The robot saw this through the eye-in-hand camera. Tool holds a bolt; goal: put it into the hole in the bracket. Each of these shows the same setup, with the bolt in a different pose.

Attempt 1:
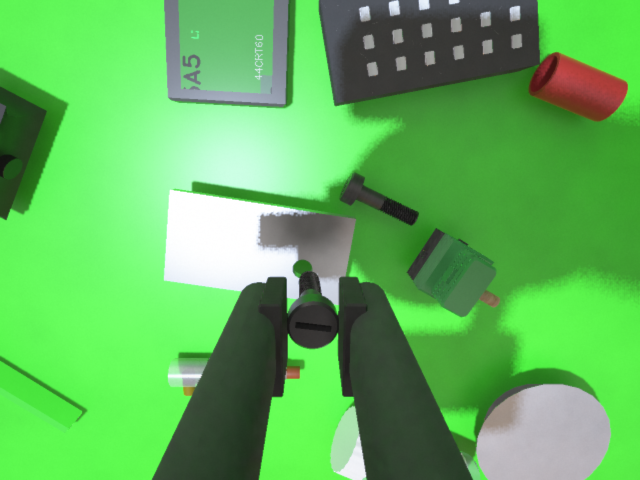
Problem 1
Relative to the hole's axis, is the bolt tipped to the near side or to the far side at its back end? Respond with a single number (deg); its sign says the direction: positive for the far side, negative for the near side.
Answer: 0

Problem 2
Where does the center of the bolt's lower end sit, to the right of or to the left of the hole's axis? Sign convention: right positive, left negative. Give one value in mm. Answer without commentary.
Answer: 3

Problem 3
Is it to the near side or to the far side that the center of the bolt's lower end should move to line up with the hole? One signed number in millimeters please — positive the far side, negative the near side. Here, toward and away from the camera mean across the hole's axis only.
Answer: 6

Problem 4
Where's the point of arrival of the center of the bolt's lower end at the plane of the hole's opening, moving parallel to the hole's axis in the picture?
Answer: [309, 257]

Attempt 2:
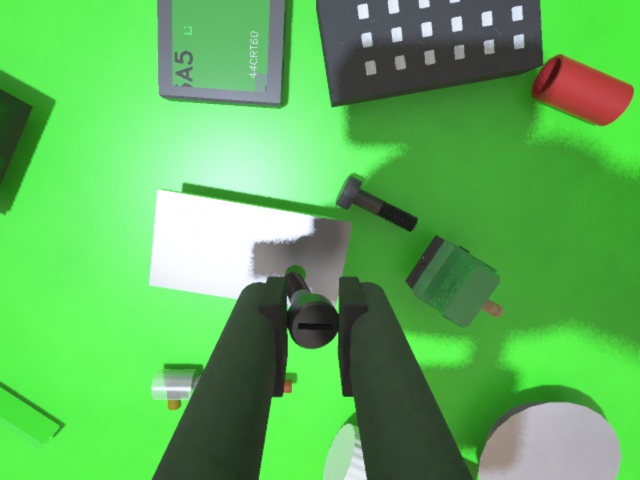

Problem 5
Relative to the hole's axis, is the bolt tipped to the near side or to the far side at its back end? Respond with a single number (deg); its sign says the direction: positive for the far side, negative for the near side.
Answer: 1

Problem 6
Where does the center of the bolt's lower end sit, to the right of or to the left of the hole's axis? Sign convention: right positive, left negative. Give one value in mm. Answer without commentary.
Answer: -1

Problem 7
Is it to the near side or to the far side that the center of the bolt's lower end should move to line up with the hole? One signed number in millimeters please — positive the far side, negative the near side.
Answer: 4

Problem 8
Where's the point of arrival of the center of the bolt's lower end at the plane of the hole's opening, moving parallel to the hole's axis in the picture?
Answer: [294, 265]

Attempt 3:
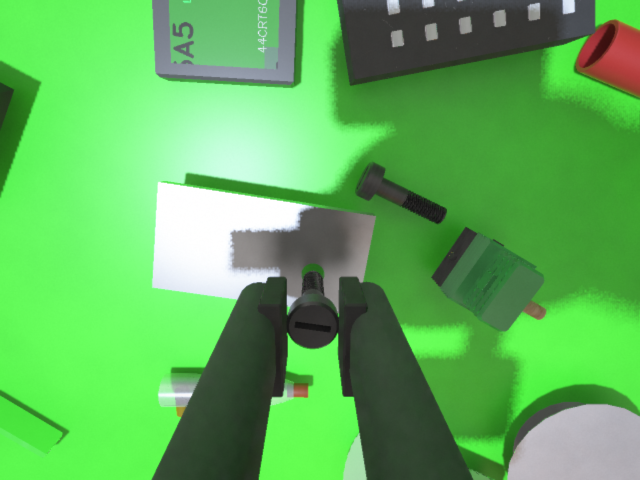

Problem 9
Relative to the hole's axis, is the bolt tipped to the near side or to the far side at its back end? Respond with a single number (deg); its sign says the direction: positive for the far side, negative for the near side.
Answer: 0

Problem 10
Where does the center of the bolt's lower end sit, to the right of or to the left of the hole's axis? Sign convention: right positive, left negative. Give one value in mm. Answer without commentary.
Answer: 0

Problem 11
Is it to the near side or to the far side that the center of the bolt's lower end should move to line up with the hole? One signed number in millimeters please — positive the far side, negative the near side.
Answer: 0

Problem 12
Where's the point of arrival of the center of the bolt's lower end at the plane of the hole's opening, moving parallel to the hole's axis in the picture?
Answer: [312, 275]

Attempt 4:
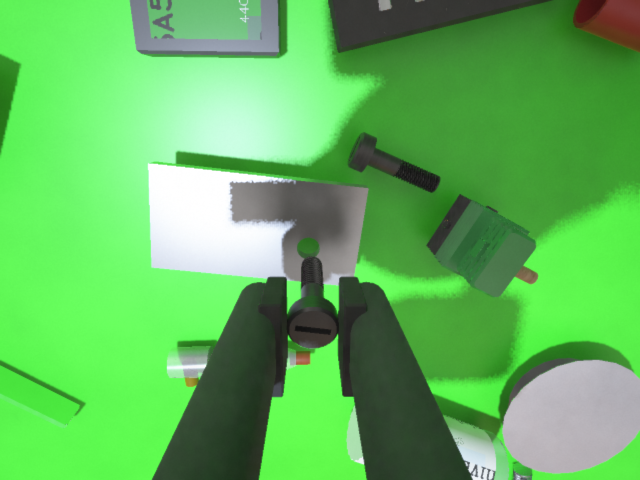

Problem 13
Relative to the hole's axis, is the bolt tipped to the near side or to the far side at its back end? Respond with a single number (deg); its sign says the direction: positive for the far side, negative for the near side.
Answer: 6

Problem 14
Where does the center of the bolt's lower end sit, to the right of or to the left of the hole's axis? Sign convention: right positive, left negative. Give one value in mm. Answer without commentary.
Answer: 1

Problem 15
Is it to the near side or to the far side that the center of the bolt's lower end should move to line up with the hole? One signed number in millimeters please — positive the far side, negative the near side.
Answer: -2

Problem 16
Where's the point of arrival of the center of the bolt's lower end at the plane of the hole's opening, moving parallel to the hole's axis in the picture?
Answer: [311, 253]

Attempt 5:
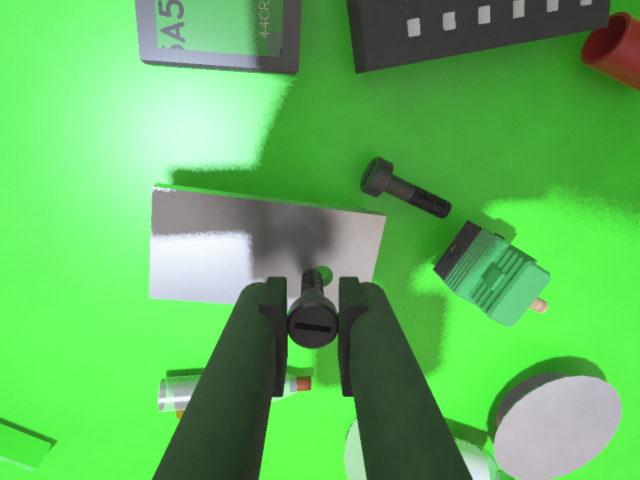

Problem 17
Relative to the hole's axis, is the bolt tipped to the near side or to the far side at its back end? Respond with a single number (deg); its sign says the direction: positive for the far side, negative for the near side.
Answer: -6

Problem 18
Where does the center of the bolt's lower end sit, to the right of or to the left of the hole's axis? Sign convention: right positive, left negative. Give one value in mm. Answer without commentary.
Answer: -4

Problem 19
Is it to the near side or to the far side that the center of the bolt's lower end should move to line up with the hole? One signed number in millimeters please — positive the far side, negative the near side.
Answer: 1

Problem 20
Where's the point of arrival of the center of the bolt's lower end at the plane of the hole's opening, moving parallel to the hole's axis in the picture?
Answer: [311, 276]

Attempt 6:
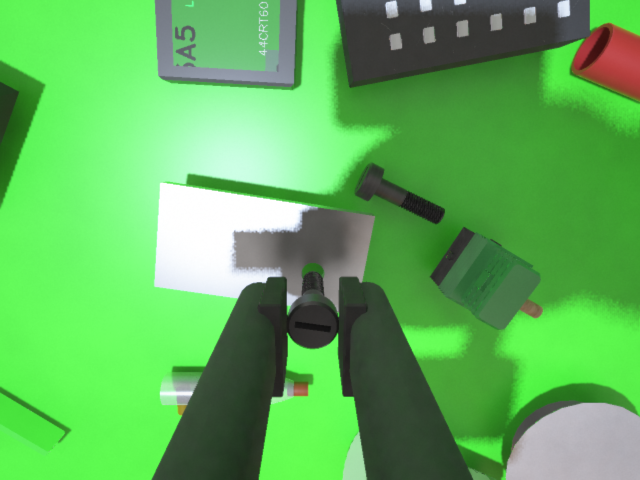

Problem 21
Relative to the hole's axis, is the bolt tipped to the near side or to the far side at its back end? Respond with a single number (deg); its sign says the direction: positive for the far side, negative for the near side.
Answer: 0

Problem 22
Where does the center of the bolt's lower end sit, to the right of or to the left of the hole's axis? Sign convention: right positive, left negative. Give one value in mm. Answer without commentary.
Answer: 0

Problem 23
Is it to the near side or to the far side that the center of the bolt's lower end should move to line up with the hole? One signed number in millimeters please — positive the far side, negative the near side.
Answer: 0

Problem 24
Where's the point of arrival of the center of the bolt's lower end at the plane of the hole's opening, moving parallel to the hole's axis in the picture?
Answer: [312, 273]

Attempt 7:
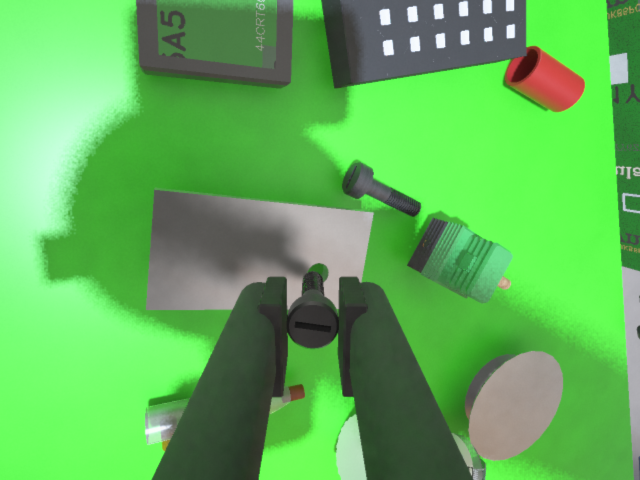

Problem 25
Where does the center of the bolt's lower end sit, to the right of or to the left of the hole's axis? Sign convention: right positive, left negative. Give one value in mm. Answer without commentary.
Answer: -4

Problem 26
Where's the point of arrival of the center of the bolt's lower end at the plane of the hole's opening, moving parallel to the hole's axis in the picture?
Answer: [307, 275]

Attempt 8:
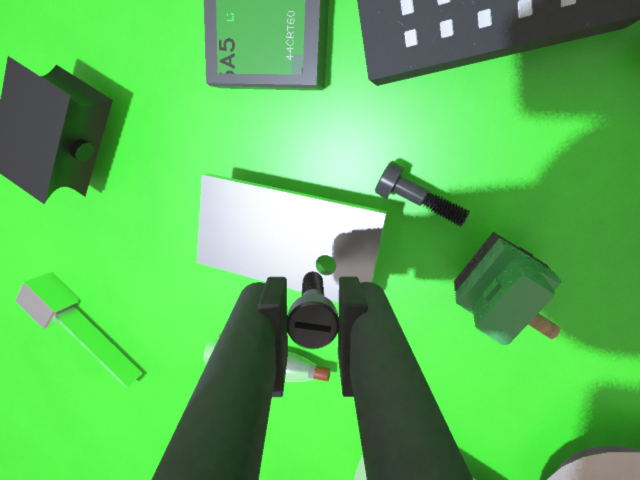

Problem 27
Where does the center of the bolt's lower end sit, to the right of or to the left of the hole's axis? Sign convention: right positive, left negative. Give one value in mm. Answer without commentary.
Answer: 0

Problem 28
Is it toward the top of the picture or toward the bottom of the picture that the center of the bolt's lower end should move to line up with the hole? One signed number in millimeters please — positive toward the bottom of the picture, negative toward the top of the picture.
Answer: 0

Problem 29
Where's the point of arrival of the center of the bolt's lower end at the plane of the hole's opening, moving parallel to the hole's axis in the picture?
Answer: [325, 266]
